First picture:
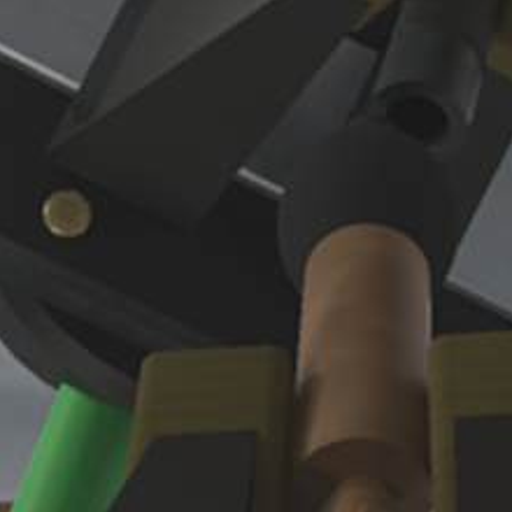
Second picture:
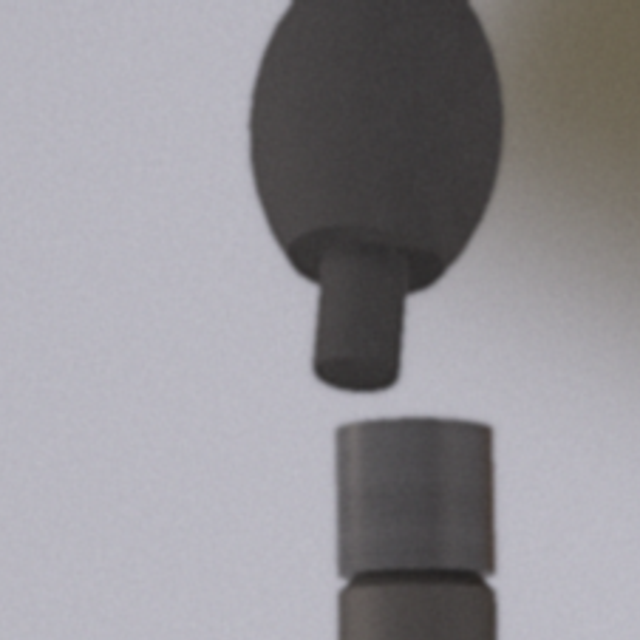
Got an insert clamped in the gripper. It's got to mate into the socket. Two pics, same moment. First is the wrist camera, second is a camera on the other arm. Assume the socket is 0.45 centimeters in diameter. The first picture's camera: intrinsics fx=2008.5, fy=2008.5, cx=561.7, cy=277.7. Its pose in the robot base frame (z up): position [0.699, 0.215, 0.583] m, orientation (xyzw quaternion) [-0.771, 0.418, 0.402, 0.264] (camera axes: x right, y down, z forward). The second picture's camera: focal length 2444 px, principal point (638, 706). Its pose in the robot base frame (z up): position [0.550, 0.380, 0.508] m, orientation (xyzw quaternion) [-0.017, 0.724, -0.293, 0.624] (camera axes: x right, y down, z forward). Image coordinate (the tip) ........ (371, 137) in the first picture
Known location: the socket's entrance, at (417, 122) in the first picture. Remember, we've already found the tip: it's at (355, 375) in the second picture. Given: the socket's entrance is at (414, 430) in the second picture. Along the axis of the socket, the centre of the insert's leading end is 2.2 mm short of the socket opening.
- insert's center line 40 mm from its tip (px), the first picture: (361, 476)
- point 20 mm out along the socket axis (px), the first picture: (360, 310)
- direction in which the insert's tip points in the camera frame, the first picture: [-0.07, -0.50, 0.86]
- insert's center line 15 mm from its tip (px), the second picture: (381, 78)
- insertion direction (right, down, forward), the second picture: [0.02, 1.00, -0.05]
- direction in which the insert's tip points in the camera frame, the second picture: [-0.04, 0.95, -0.30]
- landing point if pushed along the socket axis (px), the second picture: (356, 426)
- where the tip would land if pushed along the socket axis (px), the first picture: (378, 118)

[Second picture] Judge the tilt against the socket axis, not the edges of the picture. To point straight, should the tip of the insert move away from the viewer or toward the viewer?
away

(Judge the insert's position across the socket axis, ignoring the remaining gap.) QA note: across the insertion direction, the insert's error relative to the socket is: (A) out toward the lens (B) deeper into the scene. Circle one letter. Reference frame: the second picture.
A

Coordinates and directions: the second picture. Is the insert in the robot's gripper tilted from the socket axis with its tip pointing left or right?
left
